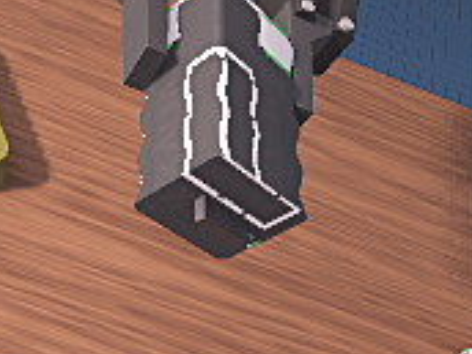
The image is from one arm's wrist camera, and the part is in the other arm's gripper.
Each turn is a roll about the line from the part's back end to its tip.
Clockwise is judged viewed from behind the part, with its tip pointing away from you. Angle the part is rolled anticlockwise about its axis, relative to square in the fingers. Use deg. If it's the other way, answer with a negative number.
19.4
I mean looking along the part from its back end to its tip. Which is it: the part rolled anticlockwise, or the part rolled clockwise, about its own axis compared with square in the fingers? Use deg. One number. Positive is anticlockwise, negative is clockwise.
19.4
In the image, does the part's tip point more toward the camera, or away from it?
Toward
